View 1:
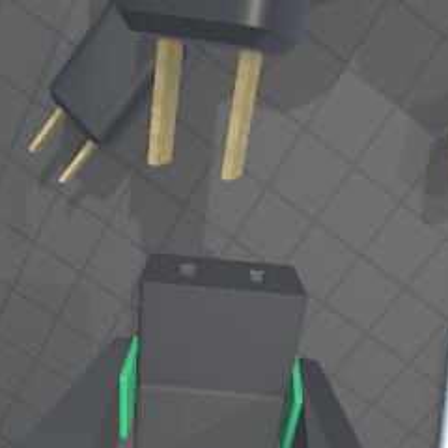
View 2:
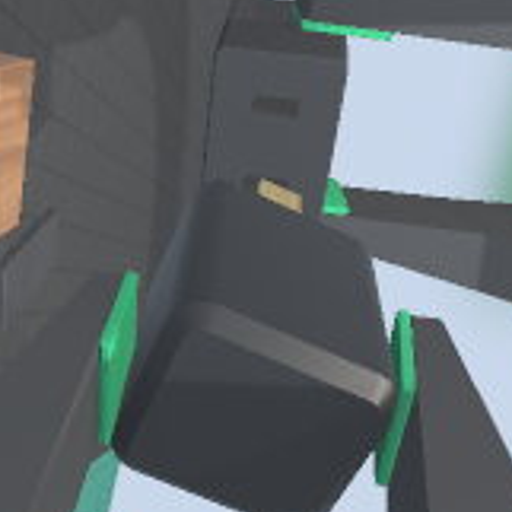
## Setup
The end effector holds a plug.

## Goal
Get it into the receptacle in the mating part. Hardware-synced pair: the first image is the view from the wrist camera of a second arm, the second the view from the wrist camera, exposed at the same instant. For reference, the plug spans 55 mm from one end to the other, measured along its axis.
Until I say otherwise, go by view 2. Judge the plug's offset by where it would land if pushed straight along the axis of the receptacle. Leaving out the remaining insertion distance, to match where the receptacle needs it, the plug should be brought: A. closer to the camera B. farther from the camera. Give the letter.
A
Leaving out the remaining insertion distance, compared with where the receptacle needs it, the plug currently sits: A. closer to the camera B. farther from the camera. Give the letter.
B
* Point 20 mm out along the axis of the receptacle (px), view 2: (261,197)
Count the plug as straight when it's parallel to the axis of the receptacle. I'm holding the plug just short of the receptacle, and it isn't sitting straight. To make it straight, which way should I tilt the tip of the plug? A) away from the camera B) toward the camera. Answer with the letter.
B
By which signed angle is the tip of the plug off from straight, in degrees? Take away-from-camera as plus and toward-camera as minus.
+3°
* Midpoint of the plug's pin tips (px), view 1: (194,171)
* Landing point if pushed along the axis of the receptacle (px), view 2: (265,187)
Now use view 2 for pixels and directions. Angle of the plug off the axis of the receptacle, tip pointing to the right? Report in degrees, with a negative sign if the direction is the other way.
-2
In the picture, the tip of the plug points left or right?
left
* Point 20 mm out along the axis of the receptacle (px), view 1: (238,146)
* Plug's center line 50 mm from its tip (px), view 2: (251,408)
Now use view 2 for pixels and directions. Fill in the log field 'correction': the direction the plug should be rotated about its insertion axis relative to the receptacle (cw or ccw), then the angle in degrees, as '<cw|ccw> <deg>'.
ccw 19
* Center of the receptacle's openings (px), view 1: (223,272)
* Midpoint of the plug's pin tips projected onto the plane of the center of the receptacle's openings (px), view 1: (186,269)
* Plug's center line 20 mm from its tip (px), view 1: (214,19)
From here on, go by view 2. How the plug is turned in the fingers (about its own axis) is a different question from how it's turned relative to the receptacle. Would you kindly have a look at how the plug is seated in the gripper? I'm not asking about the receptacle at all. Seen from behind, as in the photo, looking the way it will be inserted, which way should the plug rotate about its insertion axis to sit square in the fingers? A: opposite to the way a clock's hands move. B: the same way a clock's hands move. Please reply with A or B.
A
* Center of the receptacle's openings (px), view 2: (269,146)
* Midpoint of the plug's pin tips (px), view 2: (259,228)
